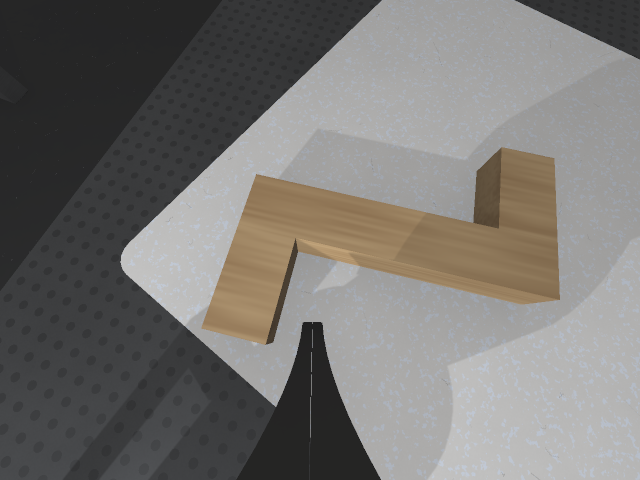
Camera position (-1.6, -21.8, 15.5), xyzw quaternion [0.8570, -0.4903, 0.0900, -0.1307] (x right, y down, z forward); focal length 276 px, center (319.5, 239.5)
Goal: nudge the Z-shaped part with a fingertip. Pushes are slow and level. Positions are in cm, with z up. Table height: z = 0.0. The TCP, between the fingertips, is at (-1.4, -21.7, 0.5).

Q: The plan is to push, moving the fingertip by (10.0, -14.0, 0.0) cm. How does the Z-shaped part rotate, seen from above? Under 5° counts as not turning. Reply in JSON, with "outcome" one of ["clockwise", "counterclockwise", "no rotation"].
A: {"outcome": "no rotation"}
